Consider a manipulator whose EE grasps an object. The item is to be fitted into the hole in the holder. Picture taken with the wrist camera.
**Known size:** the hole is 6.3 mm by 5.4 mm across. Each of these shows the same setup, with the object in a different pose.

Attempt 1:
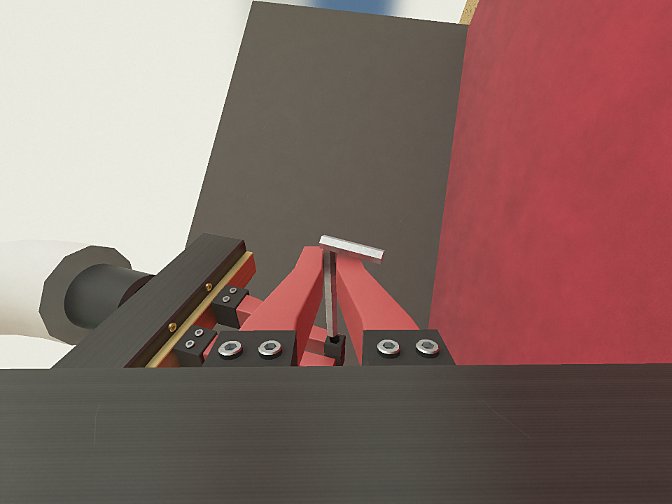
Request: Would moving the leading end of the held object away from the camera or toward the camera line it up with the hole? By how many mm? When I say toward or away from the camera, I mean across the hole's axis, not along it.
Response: 0.1 mm toward
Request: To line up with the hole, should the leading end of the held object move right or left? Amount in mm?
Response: 1.4 mm right
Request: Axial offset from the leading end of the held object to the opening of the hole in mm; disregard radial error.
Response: 4.8 mm

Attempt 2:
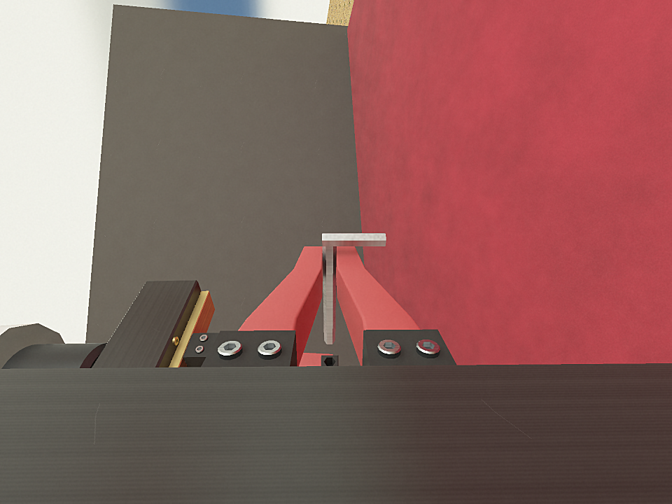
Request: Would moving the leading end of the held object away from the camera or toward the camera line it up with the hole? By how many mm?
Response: 0.0 mm
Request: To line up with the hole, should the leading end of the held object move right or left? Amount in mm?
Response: 0.0 mm
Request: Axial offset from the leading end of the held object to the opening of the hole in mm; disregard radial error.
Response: 17.5 mm
